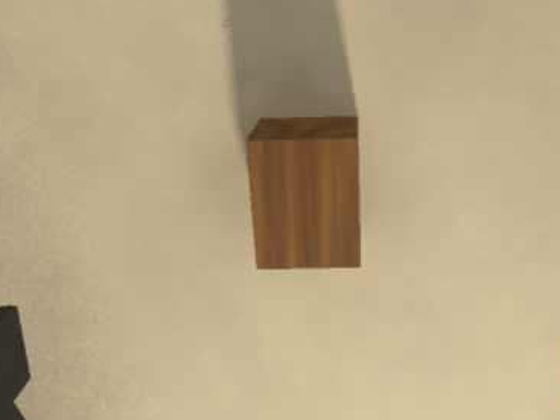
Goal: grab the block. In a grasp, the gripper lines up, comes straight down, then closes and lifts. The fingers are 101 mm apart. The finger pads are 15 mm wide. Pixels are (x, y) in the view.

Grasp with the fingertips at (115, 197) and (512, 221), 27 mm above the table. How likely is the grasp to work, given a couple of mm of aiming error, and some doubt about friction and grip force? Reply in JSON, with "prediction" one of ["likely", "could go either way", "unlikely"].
{"prediction": "could go either way"}
